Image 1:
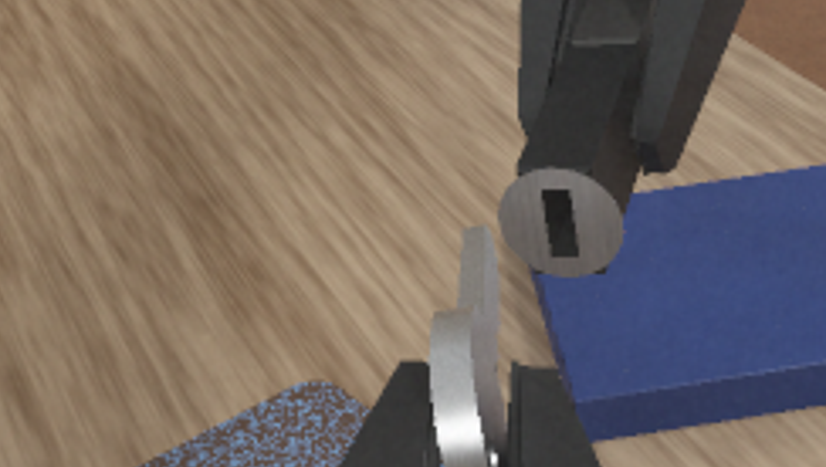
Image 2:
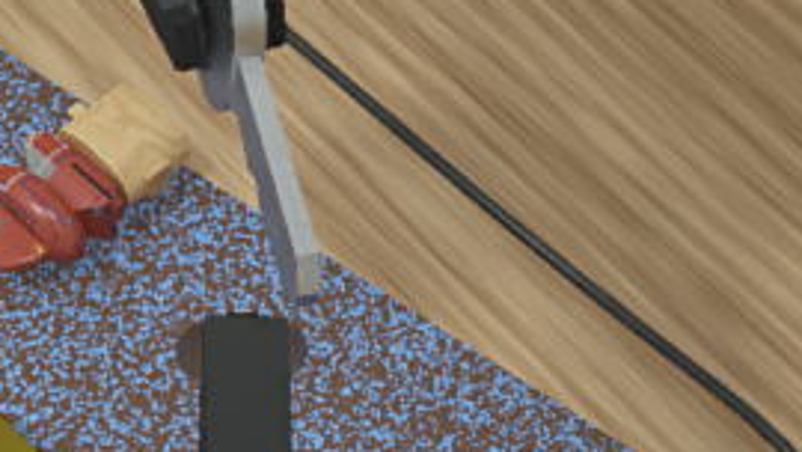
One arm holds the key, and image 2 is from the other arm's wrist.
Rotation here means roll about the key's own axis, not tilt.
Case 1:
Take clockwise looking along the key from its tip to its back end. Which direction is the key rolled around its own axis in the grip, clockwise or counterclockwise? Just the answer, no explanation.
Clockwise
